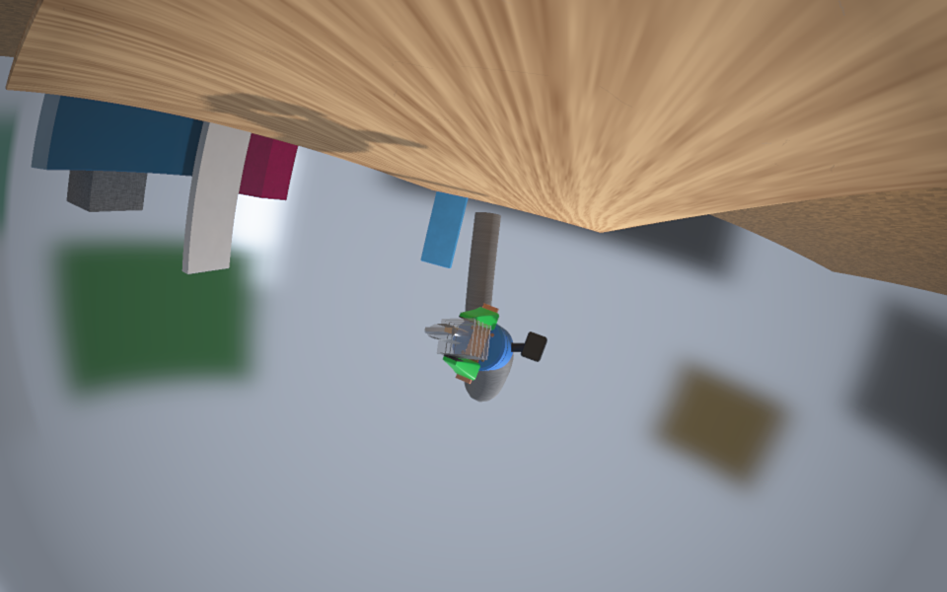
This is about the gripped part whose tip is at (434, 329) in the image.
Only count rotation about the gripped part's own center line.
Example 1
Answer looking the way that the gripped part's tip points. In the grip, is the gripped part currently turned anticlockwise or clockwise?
clockwise

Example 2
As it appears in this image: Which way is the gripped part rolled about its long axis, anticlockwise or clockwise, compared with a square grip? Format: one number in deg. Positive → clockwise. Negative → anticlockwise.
-17

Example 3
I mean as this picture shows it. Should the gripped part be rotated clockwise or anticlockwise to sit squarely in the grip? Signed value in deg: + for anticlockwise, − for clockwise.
-17

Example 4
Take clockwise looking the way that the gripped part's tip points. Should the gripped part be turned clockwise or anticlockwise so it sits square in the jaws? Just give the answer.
anticlockwise
